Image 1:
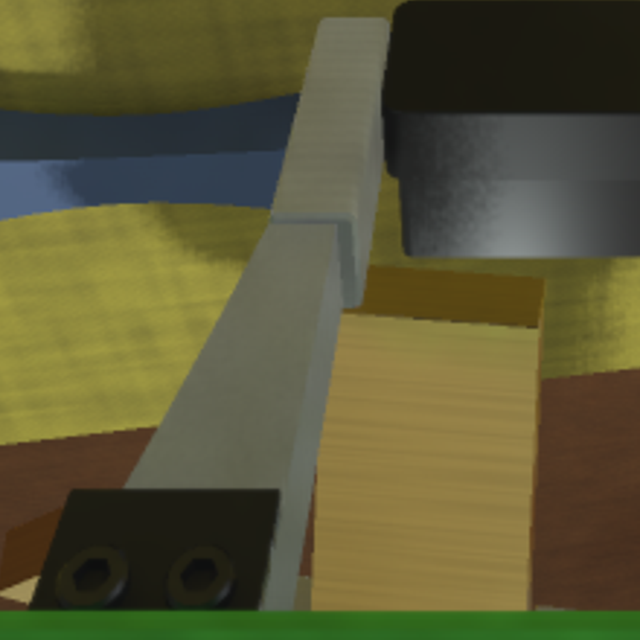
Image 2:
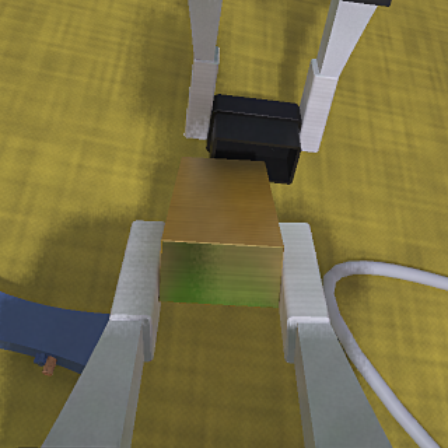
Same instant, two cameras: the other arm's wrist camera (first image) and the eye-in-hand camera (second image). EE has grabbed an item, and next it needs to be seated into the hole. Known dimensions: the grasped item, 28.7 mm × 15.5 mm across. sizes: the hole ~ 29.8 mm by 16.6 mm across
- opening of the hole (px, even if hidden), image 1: (527, 200)
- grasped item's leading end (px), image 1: (439, 293)
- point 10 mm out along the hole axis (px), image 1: (527, 254)
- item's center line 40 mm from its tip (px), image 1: (426, 579)
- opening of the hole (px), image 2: (254, 161)
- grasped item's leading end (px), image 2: (221, 180)
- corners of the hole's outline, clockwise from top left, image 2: (217, 140), (298, 149), (289, 182), (211, 173)
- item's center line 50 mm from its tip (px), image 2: (221, 238)
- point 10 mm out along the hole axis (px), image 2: (254, 180)
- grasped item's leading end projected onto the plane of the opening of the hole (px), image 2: (222, 152)
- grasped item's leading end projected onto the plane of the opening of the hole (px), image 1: (435, 215)
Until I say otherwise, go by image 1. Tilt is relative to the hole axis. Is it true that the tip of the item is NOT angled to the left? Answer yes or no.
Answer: yes
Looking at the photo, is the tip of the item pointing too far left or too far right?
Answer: It's pointing too far right.
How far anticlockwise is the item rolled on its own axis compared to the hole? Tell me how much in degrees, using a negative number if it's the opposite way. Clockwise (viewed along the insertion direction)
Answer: 4
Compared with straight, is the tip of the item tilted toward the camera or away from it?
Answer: The tip is tilted 25° away from the camera.
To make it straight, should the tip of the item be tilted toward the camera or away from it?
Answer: The tip should be tilted 25° toward the camera.
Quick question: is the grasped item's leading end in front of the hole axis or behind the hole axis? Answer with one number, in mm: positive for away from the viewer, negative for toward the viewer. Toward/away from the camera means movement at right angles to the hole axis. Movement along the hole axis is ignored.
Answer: -2
